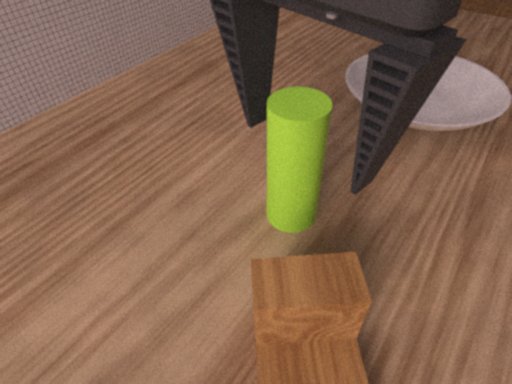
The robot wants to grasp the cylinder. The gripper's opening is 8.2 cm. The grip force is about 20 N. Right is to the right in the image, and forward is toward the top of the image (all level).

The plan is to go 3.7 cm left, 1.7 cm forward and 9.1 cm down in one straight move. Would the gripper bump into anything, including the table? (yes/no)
yes
